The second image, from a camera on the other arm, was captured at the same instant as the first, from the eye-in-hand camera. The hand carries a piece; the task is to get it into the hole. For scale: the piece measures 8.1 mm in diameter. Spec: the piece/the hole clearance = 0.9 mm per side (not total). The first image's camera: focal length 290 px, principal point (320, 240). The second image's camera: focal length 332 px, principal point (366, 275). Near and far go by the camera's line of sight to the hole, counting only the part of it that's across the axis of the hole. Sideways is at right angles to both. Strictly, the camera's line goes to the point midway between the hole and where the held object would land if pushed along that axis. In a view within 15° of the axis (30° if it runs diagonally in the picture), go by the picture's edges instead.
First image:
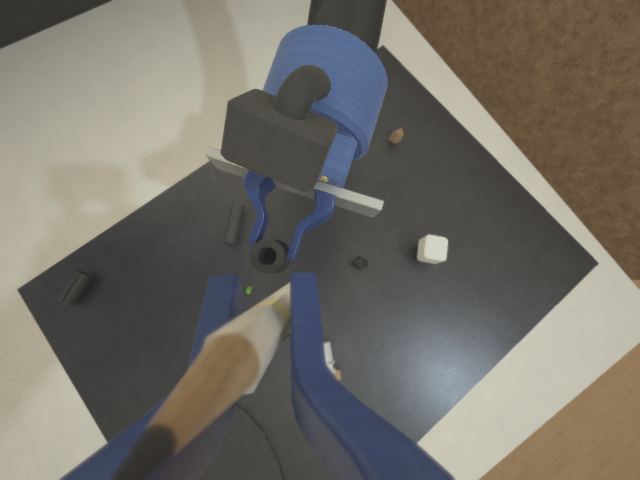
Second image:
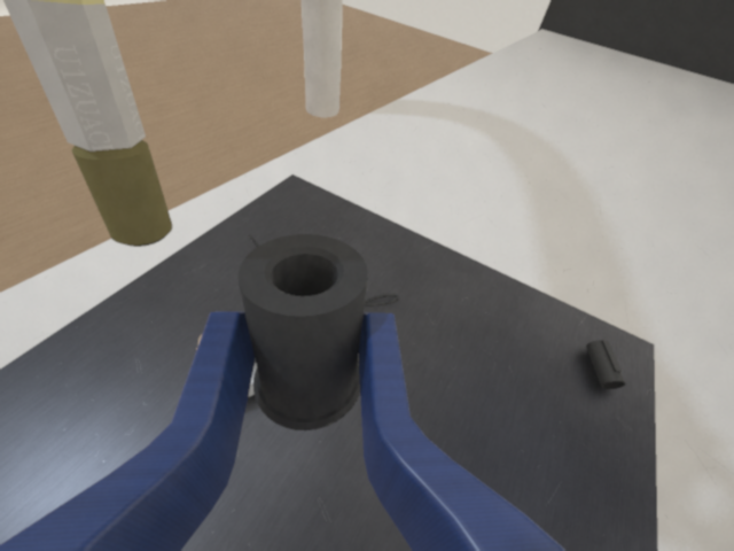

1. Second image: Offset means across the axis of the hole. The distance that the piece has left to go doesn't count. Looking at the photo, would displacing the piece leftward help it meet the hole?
No
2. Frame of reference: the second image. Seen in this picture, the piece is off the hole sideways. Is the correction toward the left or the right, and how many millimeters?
Toward the right, 21 mm
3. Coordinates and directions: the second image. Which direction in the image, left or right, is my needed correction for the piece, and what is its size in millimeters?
Right, 21 mm
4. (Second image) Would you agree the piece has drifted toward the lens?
No
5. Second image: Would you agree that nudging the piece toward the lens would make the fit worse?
No
